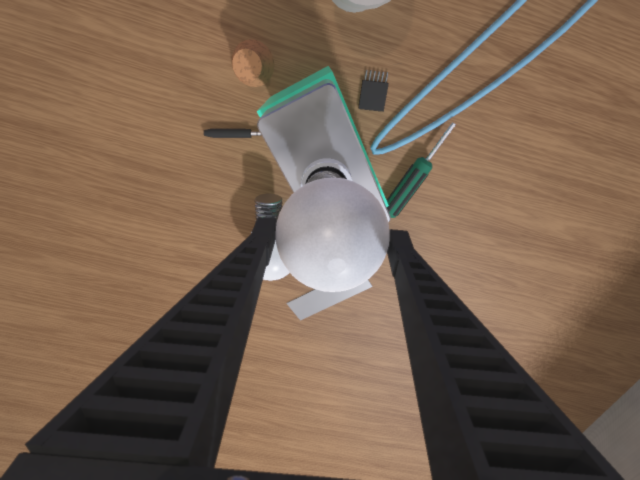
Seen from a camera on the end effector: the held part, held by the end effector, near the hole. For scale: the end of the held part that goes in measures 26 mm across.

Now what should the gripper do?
Move the held part 0.1 cm to the right and 0.1 cm nearer to the camera. Then slide it straight in.
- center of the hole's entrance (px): x=326, y=187
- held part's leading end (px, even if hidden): x=325, y=189
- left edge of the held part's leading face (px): x=306, y=191
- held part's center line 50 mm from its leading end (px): x=331, y=227
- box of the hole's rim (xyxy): [304, 166, 348, 207]
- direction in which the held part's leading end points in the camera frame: [-0.04, -0.49, 0.87]
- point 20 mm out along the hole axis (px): x=327, y=199
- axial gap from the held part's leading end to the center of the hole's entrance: 0.2 cm
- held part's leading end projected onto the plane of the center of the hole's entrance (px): x=325, y=188
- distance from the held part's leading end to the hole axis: 0.1 cm
